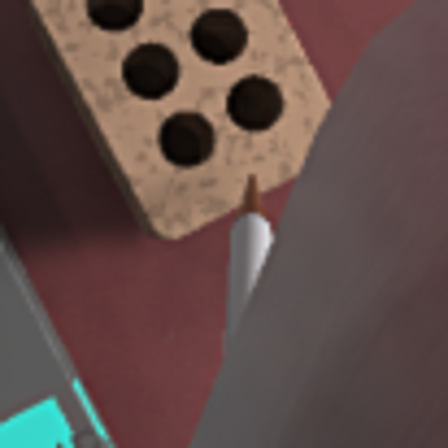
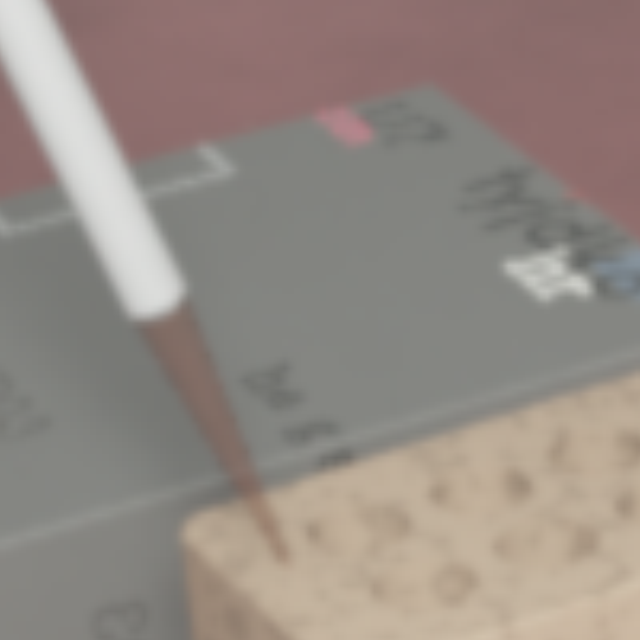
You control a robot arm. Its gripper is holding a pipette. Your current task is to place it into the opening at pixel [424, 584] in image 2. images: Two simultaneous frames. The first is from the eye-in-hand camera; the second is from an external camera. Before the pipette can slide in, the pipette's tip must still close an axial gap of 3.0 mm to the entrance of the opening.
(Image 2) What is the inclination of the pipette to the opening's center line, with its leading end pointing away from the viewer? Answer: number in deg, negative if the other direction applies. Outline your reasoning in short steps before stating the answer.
If it were straight, the pipette would be seen about 61° from end-on
It's seen about 71° from end-on
Its back end leans 71 - 61 = 10° away from the viewer, so its leading end points toward the viewer
Answer: -10

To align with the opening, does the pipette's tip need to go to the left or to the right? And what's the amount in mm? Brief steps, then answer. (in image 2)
Leading end at [287, 564], opening at [424, 584]
Gap along the axis ≈ 3.0 mm
Pushed straight in, it lands at [290, 590]
Its miss has a component of 133.8 px to the left
Scale that way ≈ 9.78 px/mm
Offset = 133.8 / 9.78 = 13.7 mm
Answer: 13.7 mm right

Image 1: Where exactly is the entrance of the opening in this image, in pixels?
[255, 103]

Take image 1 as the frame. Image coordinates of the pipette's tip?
[252, 175]

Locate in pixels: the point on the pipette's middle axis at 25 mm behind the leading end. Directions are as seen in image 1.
[251, 219]

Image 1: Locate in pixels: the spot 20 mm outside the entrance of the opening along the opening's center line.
[270, 92]

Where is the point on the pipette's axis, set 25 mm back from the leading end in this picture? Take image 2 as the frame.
[183, 354]

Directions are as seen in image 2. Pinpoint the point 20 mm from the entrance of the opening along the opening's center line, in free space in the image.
[408, 414]

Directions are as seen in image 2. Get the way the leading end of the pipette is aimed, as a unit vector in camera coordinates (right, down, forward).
[0.37, 0.86, 0.36]

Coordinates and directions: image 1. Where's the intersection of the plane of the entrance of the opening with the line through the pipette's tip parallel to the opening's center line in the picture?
[250, 176]
